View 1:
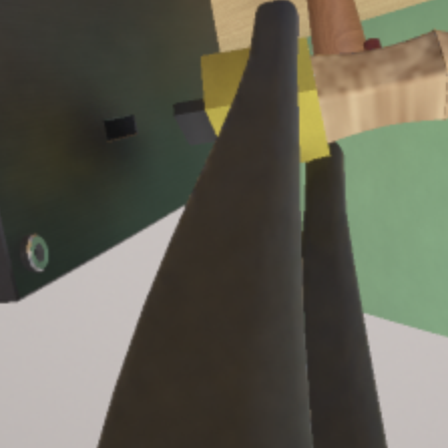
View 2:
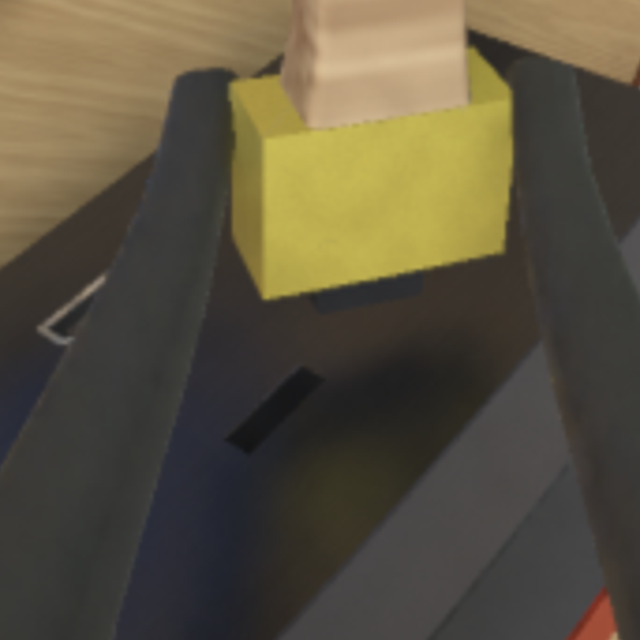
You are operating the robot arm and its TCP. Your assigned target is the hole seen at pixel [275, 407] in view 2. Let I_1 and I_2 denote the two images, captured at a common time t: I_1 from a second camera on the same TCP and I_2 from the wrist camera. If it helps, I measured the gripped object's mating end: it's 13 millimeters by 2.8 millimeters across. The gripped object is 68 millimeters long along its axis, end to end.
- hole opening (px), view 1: (121, 127)
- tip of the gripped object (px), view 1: (181, 125)
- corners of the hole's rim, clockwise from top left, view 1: (104, 121), (134, 115), (137, 133), (108, 140)
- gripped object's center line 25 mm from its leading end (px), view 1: (302, 103)
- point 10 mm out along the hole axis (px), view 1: (170, 119)
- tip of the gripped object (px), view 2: (365, 298)
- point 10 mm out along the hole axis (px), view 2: (264, 349)
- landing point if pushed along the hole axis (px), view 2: (369, 333)
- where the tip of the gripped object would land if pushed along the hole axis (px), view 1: (153, 130)
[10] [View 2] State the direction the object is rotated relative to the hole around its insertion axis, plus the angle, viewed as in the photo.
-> clockwise, 33°
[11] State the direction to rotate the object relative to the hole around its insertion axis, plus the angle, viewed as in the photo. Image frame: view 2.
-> counterclockwise, 33°
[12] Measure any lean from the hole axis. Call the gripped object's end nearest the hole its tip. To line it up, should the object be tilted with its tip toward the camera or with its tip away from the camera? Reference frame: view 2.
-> Tilt it 6° with its tip away from the camera.
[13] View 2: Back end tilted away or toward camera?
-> away
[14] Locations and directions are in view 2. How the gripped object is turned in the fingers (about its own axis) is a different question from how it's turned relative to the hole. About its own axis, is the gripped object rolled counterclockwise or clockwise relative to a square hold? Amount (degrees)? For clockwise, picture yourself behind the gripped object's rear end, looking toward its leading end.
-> 23 degrees counterclockwise
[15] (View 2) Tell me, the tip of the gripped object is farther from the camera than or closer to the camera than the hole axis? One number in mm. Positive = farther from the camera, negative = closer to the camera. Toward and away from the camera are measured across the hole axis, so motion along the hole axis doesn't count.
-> 9.8
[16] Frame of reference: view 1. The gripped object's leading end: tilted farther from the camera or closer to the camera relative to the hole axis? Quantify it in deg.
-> 9 degrees closer
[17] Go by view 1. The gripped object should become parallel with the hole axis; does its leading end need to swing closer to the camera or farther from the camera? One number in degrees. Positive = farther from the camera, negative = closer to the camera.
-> 9
